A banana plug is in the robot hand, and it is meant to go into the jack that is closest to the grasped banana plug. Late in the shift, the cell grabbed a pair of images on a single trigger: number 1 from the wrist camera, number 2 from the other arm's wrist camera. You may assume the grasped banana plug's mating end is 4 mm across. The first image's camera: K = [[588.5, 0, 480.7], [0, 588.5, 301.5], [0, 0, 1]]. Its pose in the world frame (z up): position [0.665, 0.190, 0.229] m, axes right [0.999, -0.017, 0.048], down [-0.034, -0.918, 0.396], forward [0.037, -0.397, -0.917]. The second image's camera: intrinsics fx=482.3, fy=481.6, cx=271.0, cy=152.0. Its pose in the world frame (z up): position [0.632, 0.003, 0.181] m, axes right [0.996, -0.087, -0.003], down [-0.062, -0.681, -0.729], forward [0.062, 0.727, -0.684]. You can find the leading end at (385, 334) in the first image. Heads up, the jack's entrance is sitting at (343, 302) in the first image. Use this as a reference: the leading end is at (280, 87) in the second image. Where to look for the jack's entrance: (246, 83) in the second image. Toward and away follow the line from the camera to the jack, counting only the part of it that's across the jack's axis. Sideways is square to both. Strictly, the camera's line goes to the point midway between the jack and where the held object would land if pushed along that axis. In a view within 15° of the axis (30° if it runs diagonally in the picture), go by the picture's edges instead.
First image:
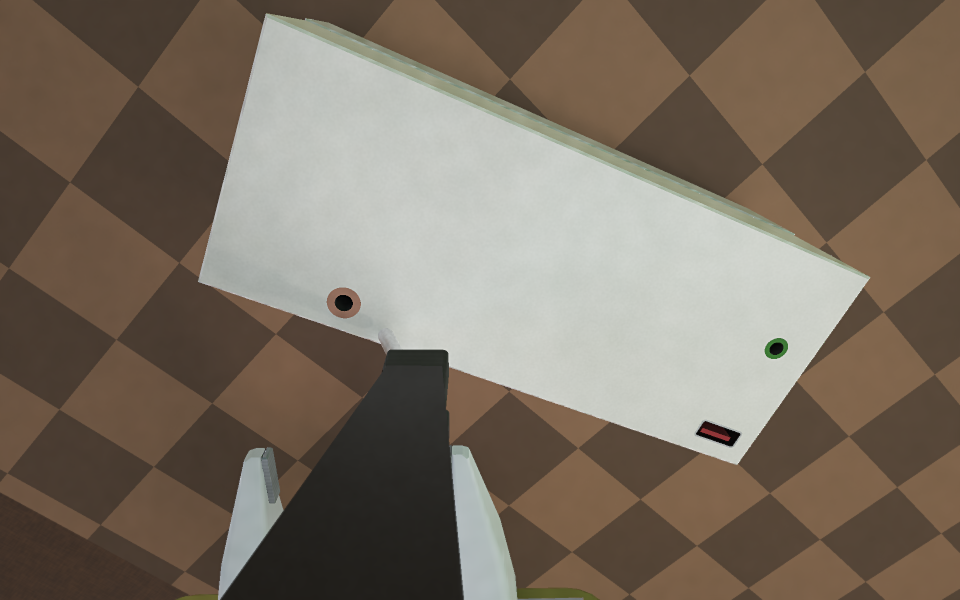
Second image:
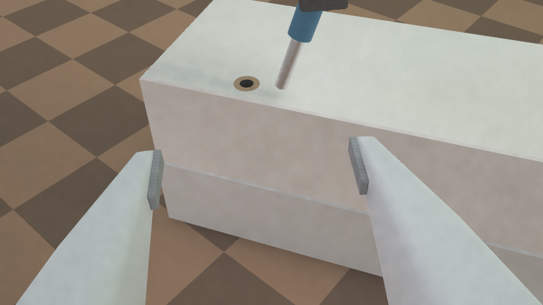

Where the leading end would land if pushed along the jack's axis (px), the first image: (386, 328)
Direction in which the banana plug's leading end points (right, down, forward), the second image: [-0.29, 0.73, 0.62]
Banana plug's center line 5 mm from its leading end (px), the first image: (389, 342)
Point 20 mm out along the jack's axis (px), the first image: (328, 338)
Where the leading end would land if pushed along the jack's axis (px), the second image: (280, 96)

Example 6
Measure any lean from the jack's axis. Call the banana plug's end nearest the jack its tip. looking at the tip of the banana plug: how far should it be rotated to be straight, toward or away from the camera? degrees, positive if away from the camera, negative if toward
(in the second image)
+2.7°
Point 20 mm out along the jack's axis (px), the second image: (244, 27)
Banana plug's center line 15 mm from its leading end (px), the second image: (296, 45)

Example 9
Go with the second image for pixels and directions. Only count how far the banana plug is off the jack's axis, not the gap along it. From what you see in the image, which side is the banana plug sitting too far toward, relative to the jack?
The right

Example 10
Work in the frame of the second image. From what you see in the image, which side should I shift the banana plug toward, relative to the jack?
The left

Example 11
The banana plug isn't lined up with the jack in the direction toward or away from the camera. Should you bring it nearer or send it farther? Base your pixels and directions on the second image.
Farther

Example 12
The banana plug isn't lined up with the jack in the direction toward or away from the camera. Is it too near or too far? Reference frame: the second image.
Too near

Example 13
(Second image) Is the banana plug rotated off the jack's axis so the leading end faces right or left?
Left

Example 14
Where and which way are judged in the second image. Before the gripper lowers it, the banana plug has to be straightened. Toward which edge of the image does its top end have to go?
Left

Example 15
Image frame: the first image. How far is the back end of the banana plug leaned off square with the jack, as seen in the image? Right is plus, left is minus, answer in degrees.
15.6°
